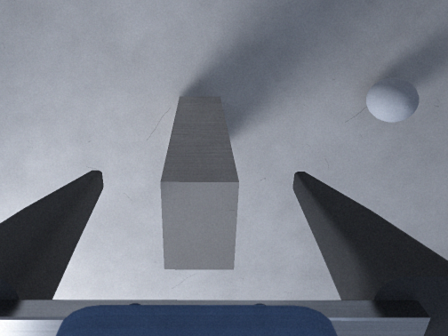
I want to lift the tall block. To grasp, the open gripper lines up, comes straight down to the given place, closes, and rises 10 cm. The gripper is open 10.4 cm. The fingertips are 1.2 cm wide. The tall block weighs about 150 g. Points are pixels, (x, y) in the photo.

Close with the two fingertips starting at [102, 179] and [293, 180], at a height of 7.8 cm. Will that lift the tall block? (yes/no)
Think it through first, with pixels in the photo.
Way in: clear.
The fingers overlap it by 3.8 cm from their tips.
Width at the pads: 3.0 cm
Once gripped, the pads press on it head-on.
Weight: about 150 g
Center of mass: [199, 160], 0.2 cm horizontally from the middle of where it's gripped
The pads can hold that.
Answer: yes
